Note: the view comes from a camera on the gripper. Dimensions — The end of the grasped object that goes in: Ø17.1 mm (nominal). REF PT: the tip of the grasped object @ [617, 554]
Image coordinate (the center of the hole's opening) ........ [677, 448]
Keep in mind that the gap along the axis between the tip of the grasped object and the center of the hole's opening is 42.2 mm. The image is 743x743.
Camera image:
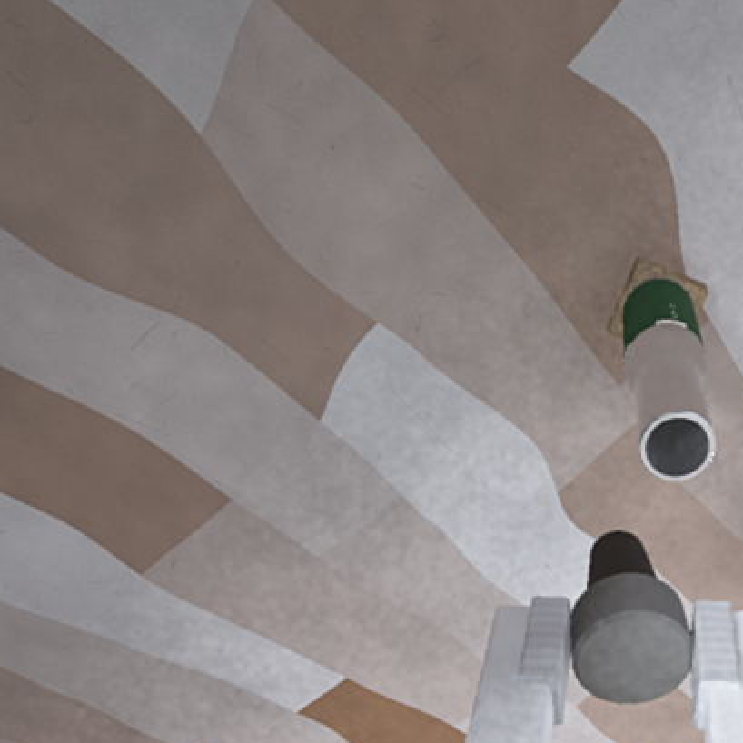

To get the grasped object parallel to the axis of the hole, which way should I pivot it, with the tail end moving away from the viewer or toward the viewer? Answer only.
away
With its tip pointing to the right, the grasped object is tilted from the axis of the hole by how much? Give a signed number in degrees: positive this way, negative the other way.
-4
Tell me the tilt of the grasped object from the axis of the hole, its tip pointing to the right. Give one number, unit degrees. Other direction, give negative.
-4
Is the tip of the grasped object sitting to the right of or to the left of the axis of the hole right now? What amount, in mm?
left, 17.2 mm
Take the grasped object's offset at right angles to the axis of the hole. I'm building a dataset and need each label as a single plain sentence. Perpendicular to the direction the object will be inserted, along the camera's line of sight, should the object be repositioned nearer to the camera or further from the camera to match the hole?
It should be repositioned nearer to the camera.
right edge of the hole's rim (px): [709, 445]
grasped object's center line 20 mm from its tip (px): [625, 604]
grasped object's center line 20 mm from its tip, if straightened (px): [618, 609]
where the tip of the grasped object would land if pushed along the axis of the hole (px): [616, 466]
